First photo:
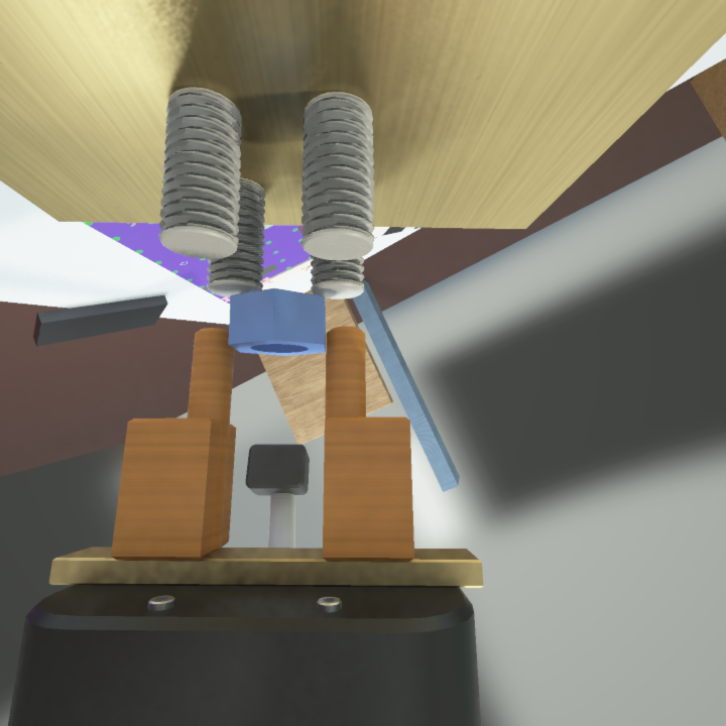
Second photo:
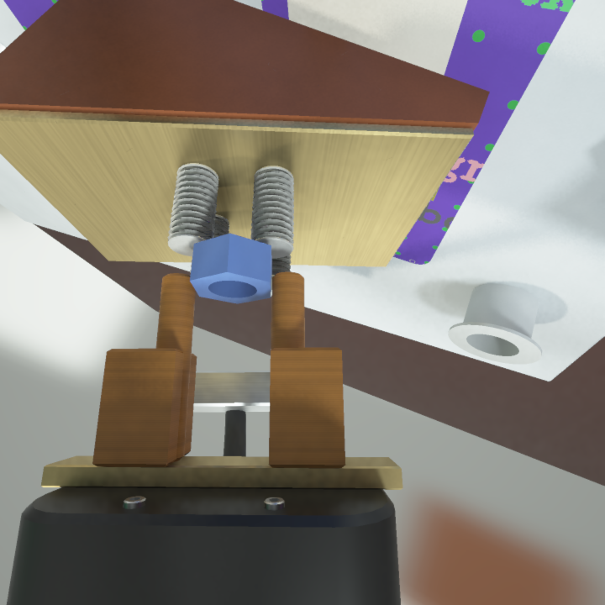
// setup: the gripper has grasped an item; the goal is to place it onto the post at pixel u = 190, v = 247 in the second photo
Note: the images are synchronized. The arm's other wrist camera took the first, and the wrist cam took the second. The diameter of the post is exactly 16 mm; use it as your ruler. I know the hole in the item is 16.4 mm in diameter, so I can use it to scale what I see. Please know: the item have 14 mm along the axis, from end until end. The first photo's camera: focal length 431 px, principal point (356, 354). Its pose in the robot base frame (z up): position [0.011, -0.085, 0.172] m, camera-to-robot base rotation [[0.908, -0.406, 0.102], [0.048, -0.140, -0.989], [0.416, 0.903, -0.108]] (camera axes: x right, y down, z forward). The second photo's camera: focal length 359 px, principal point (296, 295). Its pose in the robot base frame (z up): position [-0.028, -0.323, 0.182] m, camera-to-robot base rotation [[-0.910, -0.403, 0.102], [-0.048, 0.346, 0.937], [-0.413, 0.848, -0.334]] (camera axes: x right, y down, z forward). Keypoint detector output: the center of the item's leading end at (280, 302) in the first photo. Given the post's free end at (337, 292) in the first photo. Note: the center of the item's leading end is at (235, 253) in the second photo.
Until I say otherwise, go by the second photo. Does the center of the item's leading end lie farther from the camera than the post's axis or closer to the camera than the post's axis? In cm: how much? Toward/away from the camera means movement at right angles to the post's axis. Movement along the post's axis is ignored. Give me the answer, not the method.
Closer, 0.47 cm
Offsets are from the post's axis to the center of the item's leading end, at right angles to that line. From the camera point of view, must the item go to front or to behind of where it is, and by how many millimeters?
To behind, 4.7 mm
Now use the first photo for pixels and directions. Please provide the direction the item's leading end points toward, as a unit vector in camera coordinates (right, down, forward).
[-0.01, -0.99, 0.14]
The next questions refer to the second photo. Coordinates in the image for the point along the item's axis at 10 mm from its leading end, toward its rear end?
(233, 280)
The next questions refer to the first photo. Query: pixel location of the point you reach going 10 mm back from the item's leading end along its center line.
(280, 336)
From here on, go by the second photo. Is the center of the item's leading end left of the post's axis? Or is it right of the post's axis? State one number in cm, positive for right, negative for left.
1.57
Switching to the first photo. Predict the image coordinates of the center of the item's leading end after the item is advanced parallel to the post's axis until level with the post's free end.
(281, 293)
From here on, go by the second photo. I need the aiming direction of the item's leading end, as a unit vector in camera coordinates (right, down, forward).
[0.00, -0.94, 0.35]
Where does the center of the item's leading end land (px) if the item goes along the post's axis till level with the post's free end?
(235, 246)
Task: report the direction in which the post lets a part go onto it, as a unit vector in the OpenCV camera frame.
[0.00, -0.94, 0.35]
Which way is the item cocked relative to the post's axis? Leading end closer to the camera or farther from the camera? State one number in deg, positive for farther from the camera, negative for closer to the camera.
0
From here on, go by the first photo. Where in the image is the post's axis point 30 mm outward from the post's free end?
(337, 395)
